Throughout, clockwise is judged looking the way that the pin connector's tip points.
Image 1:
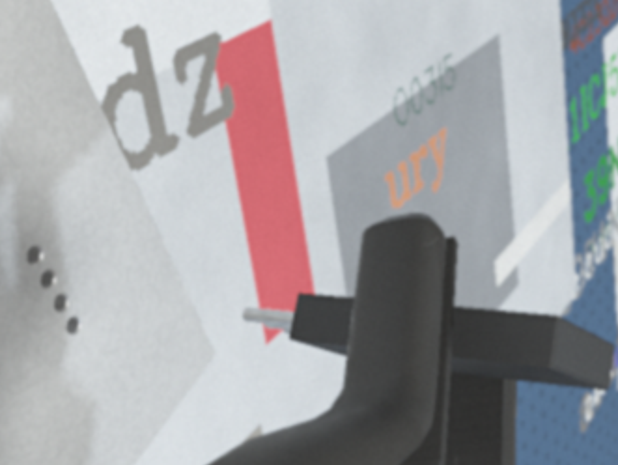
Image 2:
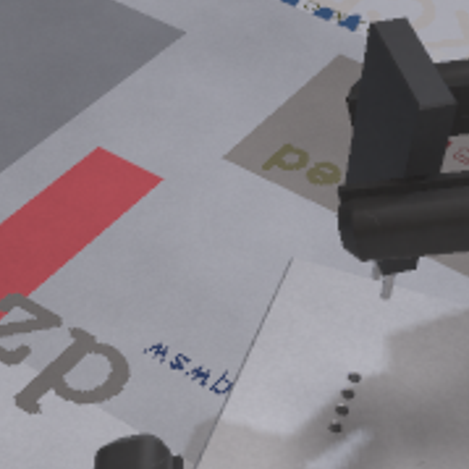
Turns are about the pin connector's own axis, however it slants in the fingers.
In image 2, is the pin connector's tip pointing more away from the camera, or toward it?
Away
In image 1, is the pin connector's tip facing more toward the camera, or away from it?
Away
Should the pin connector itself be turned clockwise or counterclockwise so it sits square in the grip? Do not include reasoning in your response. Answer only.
Clockwise
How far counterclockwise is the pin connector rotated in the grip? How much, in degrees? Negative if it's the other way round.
23
